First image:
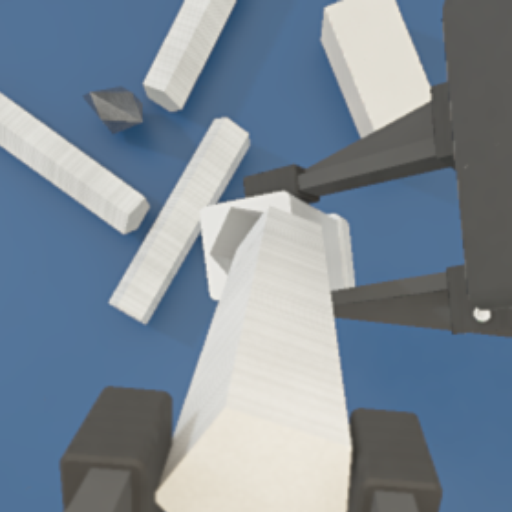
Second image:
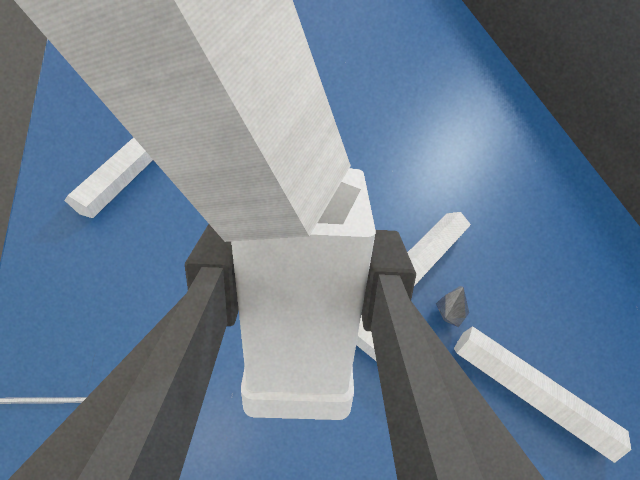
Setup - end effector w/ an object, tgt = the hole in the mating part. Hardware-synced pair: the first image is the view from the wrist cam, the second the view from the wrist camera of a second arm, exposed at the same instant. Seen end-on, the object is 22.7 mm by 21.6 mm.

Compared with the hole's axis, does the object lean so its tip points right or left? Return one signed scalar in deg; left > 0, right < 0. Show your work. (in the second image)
Tip at [280, 190]
20 mm back along its center line: [214, 78]
If it were straight, that would be at [278, 54]
The difference has a component of 61.1 px left
At about 8.07 px/mm, that's 61.1 / 8.07 = 7.6 mm
Its rear end leans asin(7.6 / 20) = 22° that way, so its tip points right
Answer: -22
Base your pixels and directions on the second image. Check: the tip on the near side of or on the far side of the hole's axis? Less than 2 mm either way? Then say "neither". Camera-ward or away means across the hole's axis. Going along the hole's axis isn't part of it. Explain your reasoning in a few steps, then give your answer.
The second image: tip at [280, 190], hole at [305, 195]
The first image: tip at [282, 251], hole at [248, 247]
Let g be the gap along the axis, d the offset away from the second image's camera, and s the offset to the right in the second image
s ≈ -4.5 mm
In the second image it looks 0.6 mm out along the axis: 0.87 g + 0.49 d + 0.02 s = 0.6
In the first image it looks -8.8 mm out along the axis: 0.4 g + 0.82 d + 0.4 s = -8.8
Solving: g = 7.7 mm, d = -12.3 mm
Answer: near side
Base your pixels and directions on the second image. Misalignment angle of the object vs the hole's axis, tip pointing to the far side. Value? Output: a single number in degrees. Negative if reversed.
15
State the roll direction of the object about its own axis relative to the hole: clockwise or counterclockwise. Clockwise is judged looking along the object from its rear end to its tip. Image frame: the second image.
clockwise
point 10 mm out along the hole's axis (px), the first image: [233, 242]
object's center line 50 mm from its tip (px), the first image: [277, 312]
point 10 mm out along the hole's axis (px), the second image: [307, 147]
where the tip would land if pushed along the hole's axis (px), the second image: [280, 229]
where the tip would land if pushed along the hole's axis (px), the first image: [292, 254]
